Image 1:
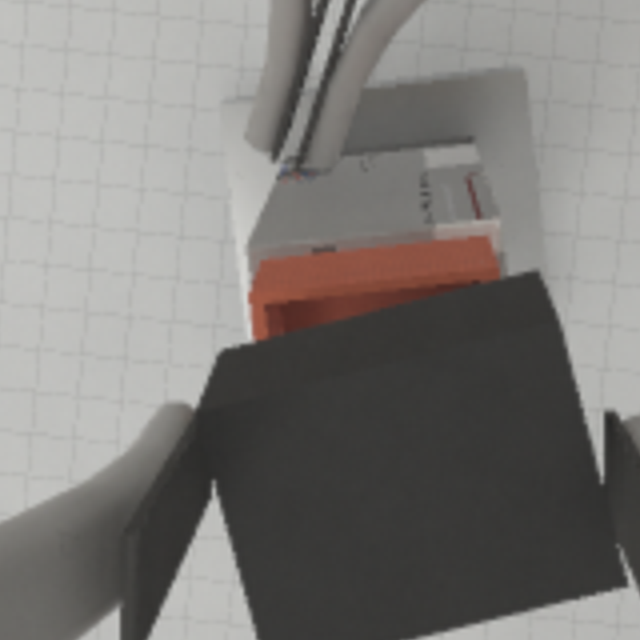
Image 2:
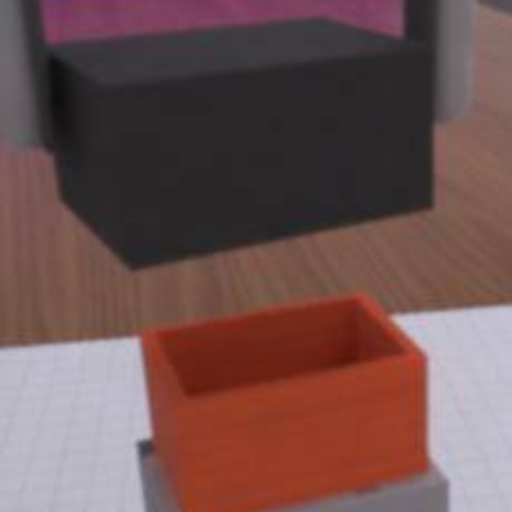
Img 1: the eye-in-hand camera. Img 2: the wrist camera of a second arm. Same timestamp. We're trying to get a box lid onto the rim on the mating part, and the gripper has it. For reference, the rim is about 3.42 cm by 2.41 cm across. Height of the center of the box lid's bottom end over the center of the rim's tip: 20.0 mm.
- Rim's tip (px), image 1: (383, 368)
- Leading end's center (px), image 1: (409, 424)
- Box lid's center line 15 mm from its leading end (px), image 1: (411, 477)
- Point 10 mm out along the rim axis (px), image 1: (382, 394)
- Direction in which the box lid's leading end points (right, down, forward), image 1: [0.02, -0.06, 1.00]
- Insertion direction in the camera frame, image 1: [0.02, -0.06, 1.00]
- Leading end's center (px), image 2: (244, 206)
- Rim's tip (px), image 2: (279, 342)
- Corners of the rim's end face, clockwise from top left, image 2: (138, 330), (364, 291), (428, 355), (172, 406)
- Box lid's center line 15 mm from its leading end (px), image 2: (235, 90)
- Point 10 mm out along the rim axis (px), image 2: (274, 275)
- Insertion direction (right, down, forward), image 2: [0.01, 0.91, 0.41]
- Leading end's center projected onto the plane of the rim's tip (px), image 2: (255, 345)
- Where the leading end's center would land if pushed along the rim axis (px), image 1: (407, 368)

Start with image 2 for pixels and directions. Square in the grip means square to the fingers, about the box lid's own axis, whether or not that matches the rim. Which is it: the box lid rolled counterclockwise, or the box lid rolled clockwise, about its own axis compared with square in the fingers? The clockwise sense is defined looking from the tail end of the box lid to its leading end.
Counterclockwise

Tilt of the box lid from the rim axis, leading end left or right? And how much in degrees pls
0°

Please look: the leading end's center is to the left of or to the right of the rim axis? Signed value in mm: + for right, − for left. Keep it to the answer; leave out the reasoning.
-3.3

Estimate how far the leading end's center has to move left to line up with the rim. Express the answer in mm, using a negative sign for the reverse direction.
-3.3

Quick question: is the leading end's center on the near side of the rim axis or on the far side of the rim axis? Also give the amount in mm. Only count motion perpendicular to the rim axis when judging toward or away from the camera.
0.4 mm to the near side

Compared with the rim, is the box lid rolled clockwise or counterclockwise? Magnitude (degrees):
8° counterclockwise

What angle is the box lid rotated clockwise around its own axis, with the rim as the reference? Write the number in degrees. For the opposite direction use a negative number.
-8
